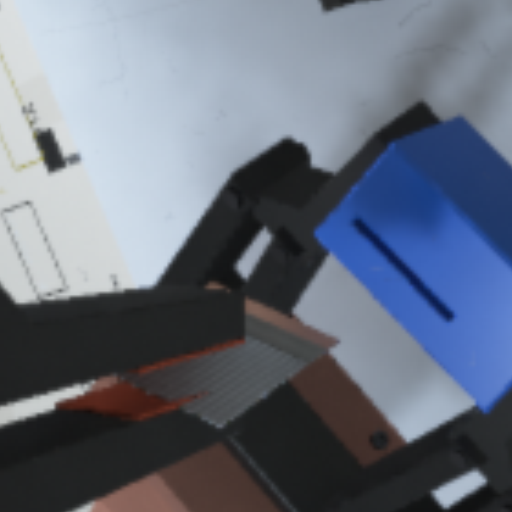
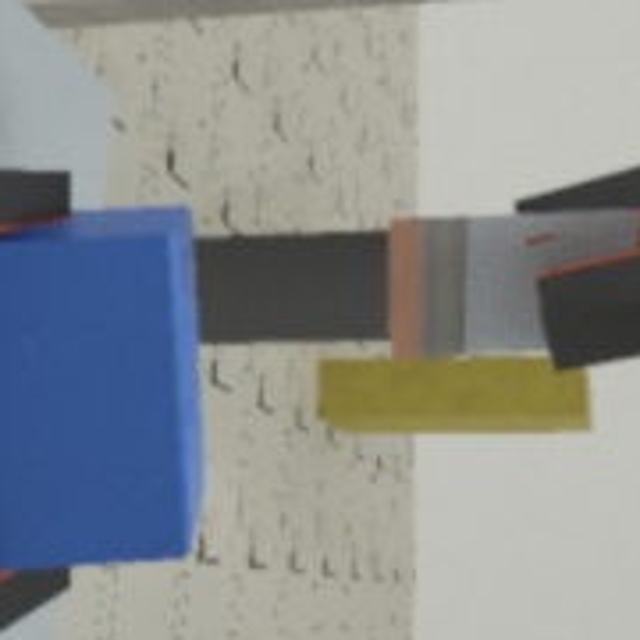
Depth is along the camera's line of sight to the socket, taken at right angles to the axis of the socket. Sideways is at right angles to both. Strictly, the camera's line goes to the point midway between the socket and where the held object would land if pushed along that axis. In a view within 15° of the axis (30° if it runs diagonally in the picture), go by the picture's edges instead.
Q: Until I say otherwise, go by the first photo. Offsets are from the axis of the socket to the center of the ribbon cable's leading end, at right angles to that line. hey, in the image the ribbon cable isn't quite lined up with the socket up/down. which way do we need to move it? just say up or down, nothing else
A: down

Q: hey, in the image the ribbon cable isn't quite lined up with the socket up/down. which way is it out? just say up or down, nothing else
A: up

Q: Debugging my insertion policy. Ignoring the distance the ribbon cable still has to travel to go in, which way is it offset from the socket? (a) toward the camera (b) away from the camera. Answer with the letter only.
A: b

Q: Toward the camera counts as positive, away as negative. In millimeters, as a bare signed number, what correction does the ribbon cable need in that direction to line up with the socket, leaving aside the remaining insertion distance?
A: 7

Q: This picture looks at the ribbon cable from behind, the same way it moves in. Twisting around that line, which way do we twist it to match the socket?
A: Clockwise.

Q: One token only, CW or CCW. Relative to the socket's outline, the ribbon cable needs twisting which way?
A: CW

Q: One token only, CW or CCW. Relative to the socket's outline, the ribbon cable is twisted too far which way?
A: CCW

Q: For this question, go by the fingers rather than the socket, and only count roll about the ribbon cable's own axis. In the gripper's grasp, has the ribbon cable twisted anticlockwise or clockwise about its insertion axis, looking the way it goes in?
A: Clockwise

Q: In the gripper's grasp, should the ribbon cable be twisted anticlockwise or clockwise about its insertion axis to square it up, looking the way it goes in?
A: Anticlockwise
